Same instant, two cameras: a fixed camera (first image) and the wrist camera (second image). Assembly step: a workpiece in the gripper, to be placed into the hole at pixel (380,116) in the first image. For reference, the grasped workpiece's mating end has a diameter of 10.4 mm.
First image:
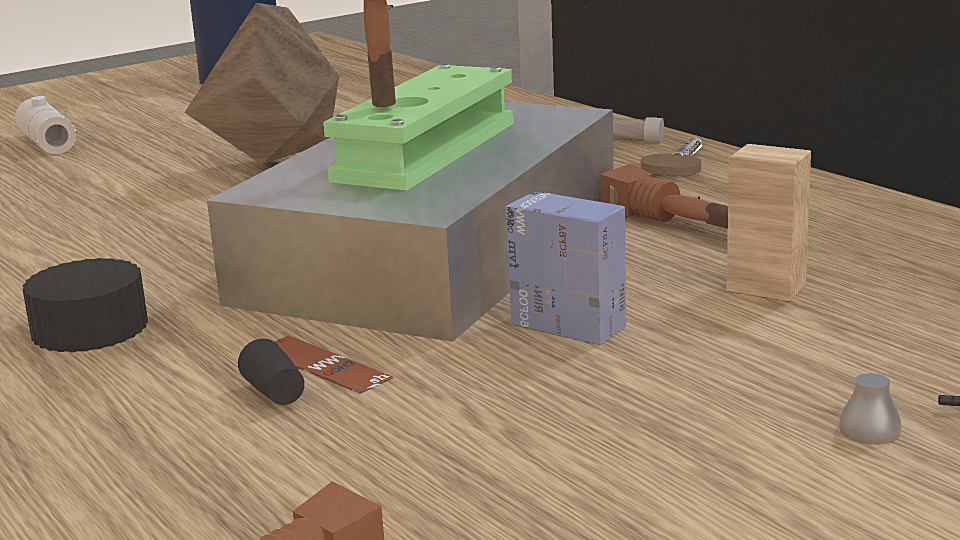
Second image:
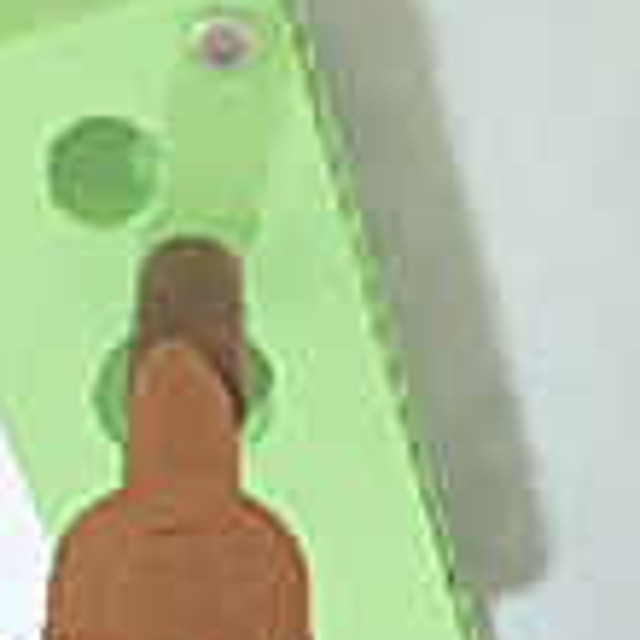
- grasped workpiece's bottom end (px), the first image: [384, 103]
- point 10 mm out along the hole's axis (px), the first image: [378, 93]
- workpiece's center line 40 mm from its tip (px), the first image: [375, 12]
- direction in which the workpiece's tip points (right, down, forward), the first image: [0.06, 0.91, 0.40]
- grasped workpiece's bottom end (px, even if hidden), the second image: [190, 283]
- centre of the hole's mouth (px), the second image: [105, 174]
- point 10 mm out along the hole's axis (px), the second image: [102, 226]
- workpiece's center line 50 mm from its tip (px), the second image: [178, 594]
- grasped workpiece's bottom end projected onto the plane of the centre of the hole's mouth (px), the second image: [190, 271]
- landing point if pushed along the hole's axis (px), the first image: [384, 108]
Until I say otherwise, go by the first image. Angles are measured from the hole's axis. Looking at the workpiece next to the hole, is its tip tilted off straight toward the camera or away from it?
Its tip is tilted off away from the camera.
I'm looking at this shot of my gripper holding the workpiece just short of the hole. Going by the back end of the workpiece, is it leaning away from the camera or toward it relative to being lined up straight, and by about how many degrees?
Toward the camera, 2.5°
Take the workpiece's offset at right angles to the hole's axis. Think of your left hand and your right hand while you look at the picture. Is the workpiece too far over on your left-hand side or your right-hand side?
It's too far over on the right-hand side.
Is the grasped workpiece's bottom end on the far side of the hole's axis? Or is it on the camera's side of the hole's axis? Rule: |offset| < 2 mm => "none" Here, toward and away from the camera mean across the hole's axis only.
far side
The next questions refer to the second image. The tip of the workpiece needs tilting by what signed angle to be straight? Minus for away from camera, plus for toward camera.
+2.2°
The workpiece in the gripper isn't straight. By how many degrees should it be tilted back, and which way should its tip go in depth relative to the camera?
2.2°, tip toward the camera
